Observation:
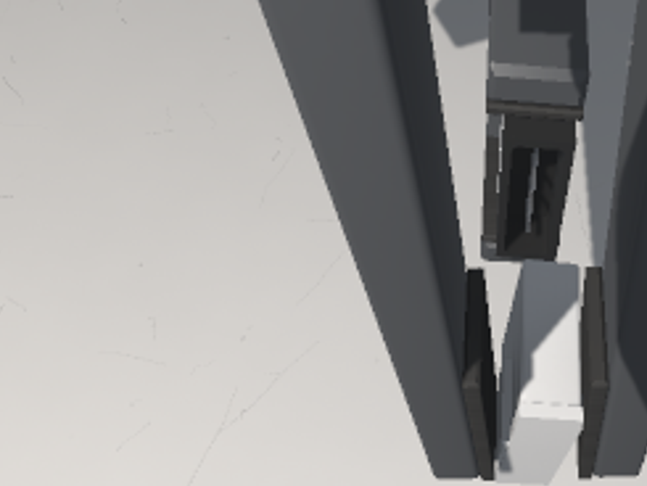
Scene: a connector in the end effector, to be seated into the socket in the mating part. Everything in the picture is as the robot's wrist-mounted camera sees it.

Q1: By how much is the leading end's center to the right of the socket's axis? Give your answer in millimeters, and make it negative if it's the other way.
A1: 0.9
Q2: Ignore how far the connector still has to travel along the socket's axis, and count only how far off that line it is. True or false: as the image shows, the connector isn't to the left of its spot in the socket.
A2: True
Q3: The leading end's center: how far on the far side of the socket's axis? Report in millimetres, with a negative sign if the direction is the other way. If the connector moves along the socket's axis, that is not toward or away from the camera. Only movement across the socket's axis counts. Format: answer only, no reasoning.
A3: -5.6
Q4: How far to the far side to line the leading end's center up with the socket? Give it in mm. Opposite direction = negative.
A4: 5.6
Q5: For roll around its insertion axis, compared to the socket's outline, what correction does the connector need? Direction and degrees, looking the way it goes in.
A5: Counterclockwise 4°
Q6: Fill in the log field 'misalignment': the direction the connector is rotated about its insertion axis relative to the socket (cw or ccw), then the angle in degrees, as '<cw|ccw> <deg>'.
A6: cw 4
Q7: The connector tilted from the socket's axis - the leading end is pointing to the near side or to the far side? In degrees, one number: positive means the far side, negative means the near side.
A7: -3
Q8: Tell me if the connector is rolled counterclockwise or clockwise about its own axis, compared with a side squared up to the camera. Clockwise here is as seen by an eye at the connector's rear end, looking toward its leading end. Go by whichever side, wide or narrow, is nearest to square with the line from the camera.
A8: clockwise
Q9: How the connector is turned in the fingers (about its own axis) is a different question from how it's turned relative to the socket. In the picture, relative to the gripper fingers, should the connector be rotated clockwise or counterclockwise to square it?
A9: It should be rotated counterclockwise.
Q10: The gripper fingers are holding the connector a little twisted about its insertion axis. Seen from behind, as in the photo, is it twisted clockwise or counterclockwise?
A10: Clockwise
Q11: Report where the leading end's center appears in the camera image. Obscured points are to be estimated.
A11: (536, 308)
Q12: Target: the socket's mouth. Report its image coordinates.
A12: (532, 205)
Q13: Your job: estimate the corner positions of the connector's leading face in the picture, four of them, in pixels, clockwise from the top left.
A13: (523, 257), (580, 263), (547, 349), (501, 345)
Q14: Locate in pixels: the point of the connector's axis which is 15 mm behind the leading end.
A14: (536, 391)
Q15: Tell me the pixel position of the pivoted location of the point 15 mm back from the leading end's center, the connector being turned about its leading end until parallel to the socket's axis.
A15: (536, 389)
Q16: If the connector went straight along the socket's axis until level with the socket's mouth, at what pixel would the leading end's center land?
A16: (536, 183)
